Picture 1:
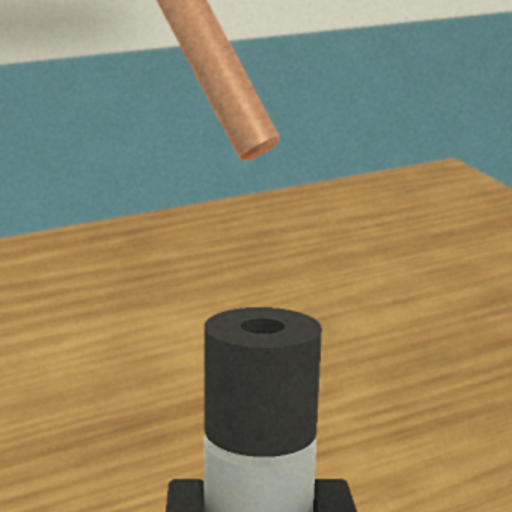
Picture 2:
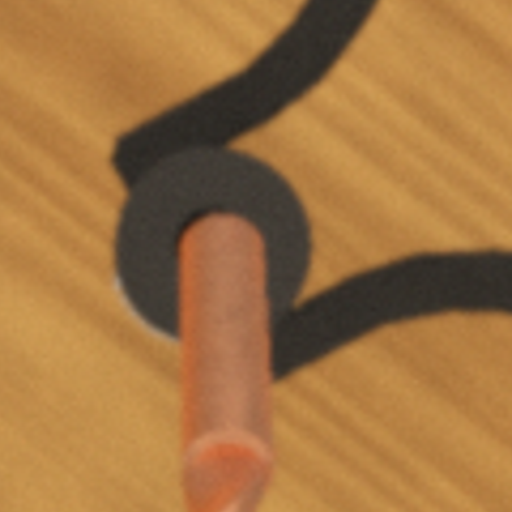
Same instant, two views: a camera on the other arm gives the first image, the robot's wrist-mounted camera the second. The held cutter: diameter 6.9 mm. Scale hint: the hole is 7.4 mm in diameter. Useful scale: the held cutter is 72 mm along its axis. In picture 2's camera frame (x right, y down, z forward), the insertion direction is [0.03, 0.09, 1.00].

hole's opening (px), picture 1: (262, 325)
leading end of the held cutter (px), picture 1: (261, 151)
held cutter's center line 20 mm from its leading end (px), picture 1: (200, 36)
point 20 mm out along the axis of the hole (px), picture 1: (265, 205)
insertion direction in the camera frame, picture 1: [0.00, 0.94, 0.33]
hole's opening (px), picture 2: (213, 245)
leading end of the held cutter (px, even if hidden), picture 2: (221, 245)
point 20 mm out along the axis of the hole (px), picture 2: (223, 236)
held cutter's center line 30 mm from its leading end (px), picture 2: (227, 455)
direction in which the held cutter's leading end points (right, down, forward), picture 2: [0.05, -0.47, 0.88]
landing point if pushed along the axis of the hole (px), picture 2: (207, 257)
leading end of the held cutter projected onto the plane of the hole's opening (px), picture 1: (257, 323)

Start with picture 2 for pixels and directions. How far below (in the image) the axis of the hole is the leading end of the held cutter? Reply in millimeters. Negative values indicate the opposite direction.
1.2

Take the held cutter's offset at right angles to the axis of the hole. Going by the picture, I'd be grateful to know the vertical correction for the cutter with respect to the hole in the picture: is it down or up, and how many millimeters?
Up, 1.2 mm

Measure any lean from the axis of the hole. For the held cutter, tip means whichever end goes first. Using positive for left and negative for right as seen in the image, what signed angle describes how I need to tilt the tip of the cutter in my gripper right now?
2°

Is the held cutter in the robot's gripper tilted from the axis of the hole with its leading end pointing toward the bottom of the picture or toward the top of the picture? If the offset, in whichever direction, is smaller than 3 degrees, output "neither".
up

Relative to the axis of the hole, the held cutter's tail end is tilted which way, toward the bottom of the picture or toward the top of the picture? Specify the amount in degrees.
down, 33 degrees

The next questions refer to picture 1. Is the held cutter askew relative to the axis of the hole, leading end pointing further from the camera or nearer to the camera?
nearer
